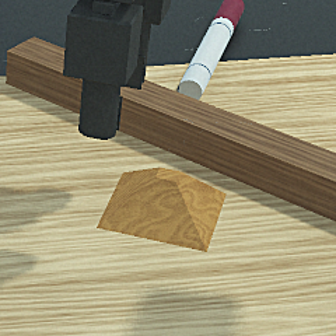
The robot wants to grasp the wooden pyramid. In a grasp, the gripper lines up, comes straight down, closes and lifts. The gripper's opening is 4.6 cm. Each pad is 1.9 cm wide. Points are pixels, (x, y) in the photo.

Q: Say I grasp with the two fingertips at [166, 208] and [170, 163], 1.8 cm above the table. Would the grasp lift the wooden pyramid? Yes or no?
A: No
